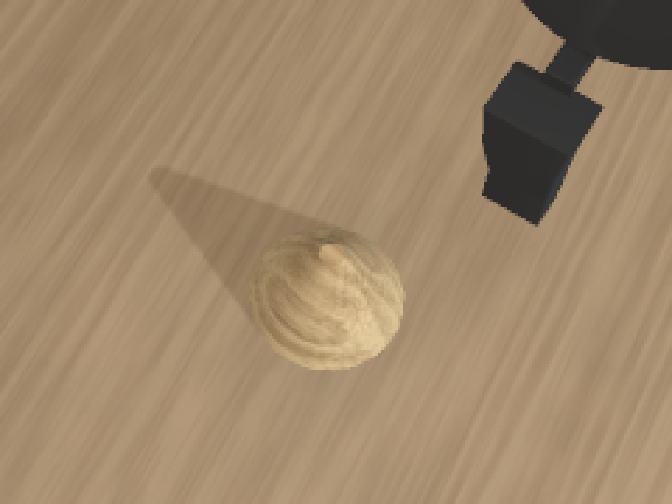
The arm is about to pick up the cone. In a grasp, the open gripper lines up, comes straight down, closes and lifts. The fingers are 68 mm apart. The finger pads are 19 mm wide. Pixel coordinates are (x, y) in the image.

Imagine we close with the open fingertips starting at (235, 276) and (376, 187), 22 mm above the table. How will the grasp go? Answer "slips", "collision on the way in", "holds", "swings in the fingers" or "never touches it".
slips
